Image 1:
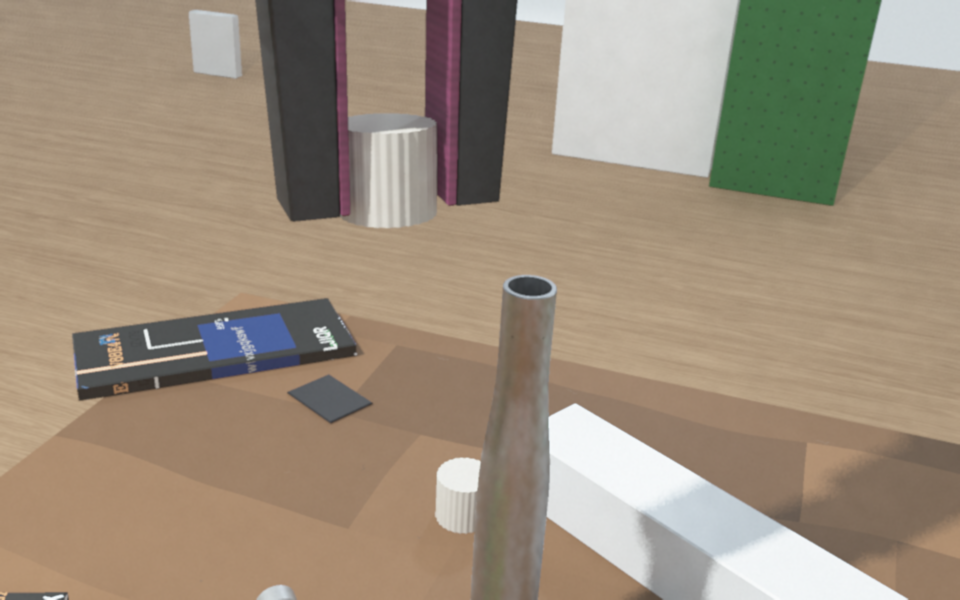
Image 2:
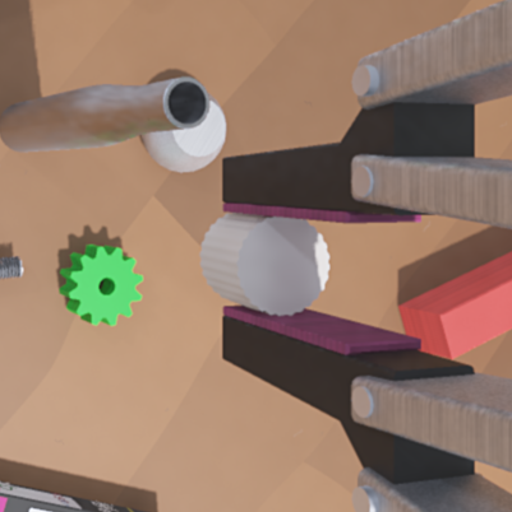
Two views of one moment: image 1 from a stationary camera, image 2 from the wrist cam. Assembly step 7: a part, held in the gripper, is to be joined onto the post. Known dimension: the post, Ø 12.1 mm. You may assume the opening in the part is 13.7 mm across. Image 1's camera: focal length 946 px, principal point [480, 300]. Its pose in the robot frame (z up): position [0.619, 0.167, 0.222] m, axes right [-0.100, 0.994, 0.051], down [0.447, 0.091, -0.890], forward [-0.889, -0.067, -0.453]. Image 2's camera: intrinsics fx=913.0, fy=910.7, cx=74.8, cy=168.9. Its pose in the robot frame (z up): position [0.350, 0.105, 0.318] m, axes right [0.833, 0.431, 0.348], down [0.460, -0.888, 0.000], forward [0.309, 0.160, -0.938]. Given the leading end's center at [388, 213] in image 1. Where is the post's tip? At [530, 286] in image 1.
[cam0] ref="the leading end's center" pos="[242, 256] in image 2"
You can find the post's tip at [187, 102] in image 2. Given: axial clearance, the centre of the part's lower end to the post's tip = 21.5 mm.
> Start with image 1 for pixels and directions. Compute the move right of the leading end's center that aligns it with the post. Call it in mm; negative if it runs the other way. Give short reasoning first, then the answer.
Leading end at [388, 213], post at [530, 286]
Gap along the axis ≈ 21.5 mm
Pushed straight on, it lands at [387, 309]
Its miss has a component of 141.3 px left
Scale that way ≈ 4.64 px/mm
Offset = 141.3 / 4.64 = 30.5 mm
Final answer: 30.5

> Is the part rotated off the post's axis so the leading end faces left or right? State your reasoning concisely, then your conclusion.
Leading end at [388, 213]
10 mm back along its center line: [386, 163]
If it were straight, that would be at [388, 164]
The difference has a component of 2.0 px left
At about 5.17 px/mm, that's 2.0 / 5.17 = 0.4 mm
Its rear end leans asin(0.4 / 10) = 2° that way, so its leading end points right
Final answer: Right

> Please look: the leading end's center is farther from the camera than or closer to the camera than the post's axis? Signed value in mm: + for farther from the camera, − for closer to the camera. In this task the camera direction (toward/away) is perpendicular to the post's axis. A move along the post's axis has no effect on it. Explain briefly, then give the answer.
Image 1: leading end at [388, 213], post at [530, 286]
Image 2: leading end at [242, 256], post at [187, 102]
Let g be the gap along the axis, d the offset away from image 1's camera, and s the offset to the right in image 1
s ≈ -30.4 mm
In image 1 it looks 12.1 mm out along the axis: 0.9 g + 0.44 d + 0.04 s = 12.1
In image 2 it looks 6.9 mm out along the axis: 0.46 g - 0.76 d + 0.45 s = 6.9
Solving: g = 21.6 mm, d = -14.0 mm
Final answer: -14.0

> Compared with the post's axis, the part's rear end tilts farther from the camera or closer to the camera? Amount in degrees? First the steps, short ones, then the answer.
If it were straight, the part would be seen about 68° from end-on
It's seen about 73° from end-on
Its rear end leans 73 - 68 = 5° farther from the camera, so its leading end points closer to the camera
Final answer: Farther, 5°
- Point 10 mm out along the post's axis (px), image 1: [533, 245]
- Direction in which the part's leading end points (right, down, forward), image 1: [-0.01, 0.93, 0.37]
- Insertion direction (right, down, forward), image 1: [-0.05, 0.89, 0.45]
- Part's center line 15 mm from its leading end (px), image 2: [276, 263]
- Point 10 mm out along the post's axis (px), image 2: [208, 99]
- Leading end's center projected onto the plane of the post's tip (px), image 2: [194, 247]

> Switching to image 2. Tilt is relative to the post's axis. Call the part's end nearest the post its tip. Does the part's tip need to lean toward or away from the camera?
It needs to lean toward the camera.

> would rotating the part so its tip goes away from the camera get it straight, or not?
no

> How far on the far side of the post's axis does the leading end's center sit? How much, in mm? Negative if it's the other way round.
2.3

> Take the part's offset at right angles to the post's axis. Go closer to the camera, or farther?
Closer.
